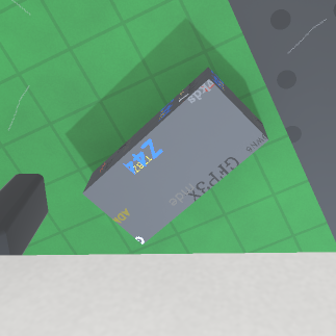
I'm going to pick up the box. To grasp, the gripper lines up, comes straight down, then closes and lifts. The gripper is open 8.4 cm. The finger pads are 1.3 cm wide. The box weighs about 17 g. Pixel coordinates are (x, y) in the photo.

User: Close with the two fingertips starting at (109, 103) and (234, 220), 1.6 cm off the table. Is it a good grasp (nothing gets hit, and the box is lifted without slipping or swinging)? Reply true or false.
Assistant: true
